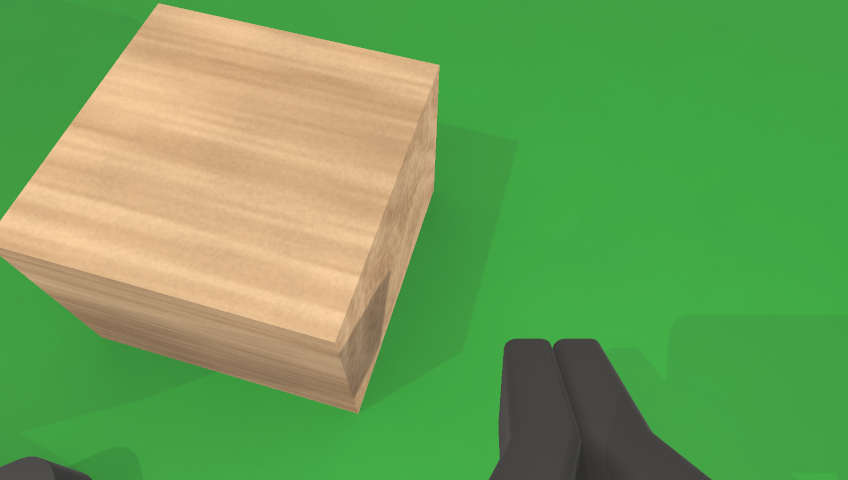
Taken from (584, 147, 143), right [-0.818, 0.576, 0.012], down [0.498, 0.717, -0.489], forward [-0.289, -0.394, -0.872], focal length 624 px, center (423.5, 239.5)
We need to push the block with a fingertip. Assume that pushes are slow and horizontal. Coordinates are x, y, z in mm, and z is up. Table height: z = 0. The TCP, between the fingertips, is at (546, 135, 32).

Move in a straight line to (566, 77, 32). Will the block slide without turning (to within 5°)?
Yes

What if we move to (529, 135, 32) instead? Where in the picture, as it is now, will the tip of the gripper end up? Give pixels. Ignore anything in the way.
(617, 335)

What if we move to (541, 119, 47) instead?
(527, 274)
